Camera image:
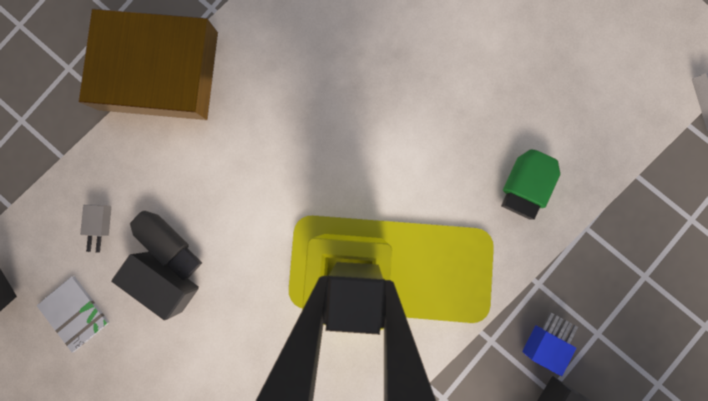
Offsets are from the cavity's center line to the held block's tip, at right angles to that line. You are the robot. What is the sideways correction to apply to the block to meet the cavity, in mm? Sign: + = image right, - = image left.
-4 mm

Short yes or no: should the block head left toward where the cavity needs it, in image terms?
Yes
